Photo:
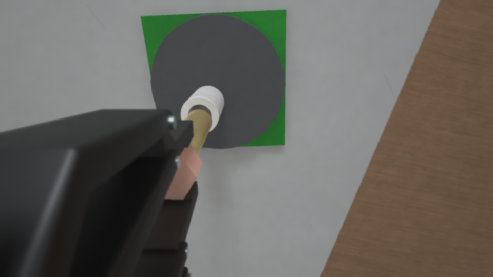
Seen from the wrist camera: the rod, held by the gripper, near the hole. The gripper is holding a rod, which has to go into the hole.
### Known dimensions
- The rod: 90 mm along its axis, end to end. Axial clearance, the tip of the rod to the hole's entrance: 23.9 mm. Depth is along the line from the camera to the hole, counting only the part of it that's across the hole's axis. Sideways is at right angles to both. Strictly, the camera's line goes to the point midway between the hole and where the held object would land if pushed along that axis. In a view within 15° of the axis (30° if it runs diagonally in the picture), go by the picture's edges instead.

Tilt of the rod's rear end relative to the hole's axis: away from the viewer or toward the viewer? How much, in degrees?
Away, 0.5 deg
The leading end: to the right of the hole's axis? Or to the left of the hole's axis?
Right
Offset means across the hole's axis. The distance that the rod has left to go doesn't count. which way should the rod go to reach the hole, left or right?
left
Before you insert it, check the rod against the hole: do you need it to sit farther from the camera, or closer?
Farther
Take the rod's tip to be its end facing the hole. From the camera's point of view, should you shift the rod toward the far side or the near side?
The far side
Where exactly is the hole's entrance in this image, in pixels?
(199, 115)
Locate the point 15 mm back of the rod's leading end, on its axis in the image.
(196, 126)
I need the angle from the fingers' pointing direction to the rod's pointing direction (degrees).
1.3 deg
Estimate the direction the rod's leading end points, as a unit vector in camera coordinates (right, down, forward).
[0.02, -0.36, 0.93]
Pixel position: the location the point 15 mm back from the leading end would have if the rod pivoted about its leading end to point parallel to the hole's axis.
(196, 126)
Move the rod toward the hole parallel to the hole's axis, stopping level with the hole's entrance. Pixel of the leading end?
(204, 112)
